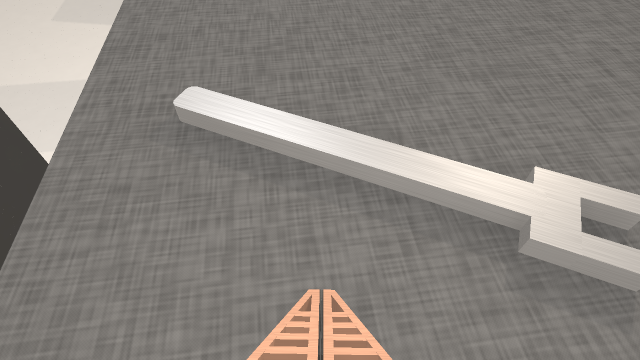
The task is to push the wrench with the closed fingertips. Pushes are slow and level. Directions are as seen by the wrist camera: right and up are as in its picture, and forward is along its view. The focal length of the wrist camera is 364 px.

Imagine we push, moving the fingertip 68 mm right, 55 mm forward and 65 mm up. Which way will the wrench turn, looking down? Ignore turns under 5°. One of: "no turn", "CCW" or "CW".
CCW

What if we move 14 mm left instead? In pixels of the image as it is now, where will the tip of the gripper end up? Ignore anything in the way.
(283, 296)

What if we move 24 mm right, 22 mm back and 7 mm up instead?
(395, 295)

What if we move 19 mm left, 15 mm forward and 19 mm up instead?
(277, 238)
